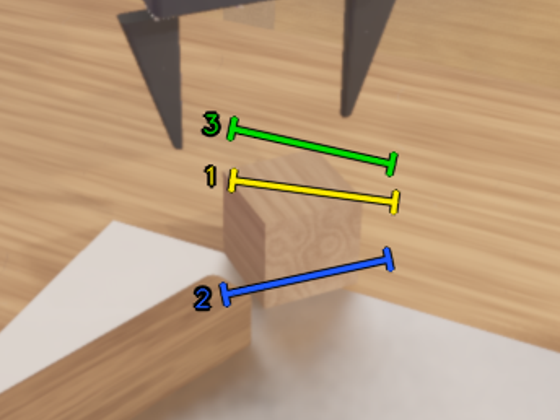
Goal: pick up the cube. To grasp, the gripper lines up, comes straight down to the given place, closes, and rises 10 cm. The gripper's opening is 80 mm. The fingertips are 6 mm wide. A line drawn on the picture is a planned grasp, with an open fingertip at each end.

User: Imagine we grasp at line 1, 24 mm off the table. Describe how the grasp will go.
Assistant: It slips out as the fingers close.
